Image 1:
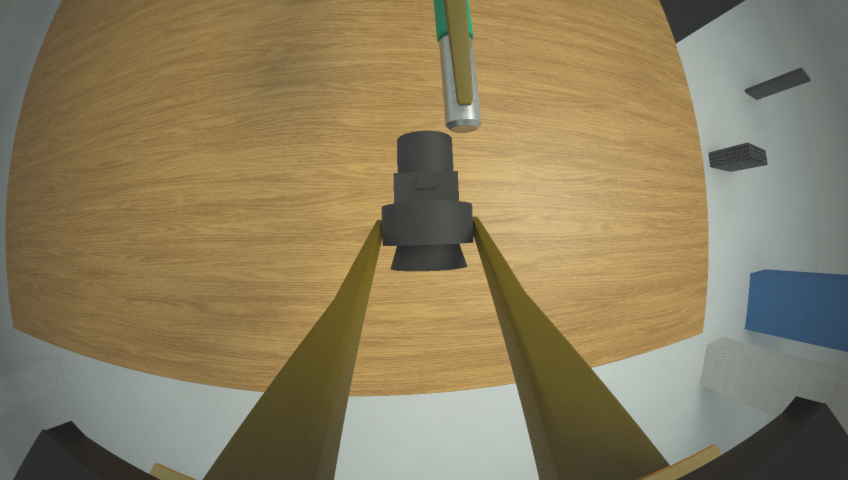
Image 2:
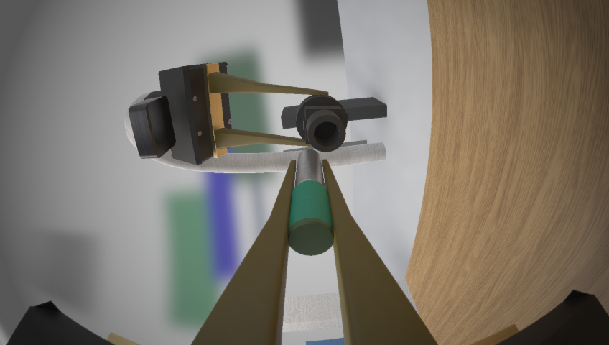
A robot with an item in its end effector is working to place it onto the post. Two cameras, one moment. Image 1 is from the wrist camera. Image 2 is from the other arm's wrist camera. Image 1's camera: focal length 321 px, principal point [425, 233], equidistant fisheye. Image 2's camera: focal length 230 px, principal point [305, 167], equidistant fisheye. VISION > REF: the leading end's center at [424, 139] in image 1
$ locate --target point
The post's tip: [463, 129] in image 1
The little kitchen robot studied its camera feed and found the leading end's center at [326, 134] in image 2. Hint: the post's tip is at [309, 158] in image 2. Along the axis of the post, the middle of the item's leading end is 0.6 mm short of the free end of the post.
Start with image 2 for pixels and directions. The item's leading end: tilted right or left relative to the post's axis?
Right

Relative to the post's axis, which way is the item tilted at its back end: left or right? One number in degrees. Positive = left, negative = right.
2

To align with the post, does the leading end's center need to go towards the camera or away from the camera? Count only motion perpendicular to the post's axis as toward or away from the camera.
Away

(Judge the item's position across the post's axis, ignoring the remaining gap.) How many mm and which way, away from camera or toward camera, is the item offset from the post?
14 mm toward the camera.

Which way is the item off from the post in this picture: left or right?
right

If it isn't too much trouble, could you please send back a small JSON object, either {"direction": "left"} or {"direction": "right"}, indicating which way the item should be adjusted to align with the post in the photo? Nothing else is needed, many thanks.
{"direction": "left"}

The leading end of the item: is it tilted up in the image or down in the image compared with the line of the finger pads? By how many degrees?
0°
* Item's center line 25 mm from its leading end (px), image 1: [426, 196]
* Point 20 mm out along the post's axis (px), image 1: [467, 178]
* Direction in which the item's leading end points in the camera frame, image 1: [-0.04, -1.00, 0.02]
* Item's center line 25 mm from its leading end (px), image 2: [322, 123]
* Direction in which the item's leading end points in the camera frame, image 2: [0.04, 0.43, -0.90]
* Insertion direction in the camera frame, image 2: [0.00, 0.42, -0.91]
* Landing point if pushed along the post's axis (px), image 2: [326, 134]
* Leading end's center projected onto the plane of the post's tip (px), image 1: [424, 138]

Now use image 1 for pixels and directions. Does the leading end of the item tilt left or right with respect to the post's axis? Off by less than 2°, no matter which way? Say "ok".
ok
